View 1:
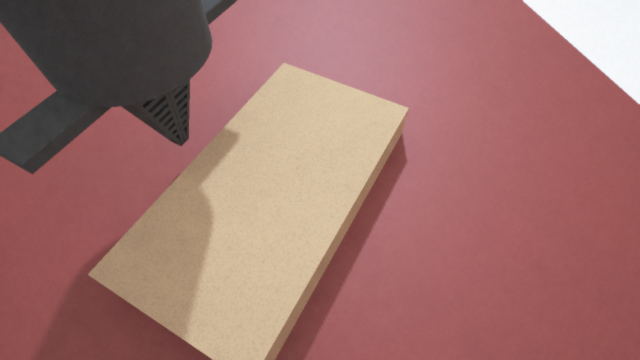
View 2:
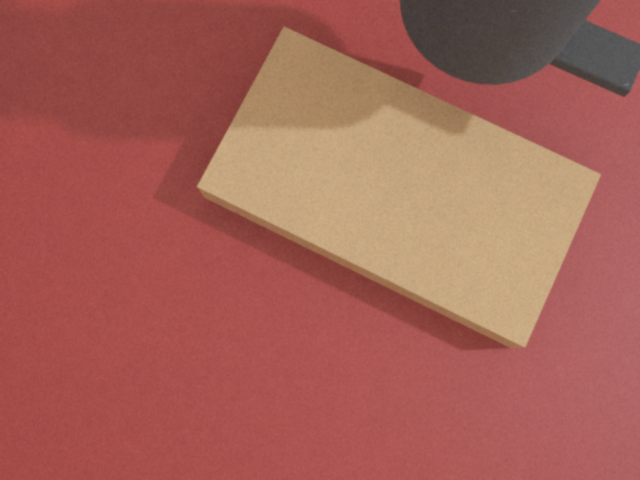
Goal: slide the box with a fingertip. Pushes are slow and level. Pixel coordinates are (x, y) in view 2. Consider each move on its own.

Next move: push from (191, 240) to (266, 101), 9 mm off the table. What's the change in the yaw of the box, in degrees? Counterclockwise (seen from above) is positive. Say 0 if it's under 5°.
-29

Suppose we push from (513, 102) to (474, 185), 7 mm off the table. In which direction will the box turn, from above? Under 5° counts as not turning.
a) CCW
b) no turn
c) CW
c

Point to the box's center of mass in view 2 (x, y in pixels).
(396, 186)

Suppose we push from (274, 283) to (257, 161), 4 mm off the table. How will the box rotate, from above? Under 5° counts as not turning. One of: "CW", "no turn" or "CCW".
CW

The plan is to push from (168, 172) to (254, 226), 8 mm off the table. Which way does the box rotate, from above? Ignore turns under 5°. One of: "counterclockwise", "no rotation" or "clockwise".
counterclockwise

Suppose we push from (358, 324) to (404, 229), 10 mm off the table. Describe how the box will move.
It slides, and turns counterclockwise by about 5° (seen from above).

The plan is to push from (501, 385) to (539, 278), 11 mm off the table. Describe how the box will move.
It slides, and turns counterclockwise by about 20° (seen from above).

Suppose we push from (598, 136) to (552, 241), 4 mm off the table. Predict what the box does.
It slides, and turns clockwise by about 20° (seen from above).

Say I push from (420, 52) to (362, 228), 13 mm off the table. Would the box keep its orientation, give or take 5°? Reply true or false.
false

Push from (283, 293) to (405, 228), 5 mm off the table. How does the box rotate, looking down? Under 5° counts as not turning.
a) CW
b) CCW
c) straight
b
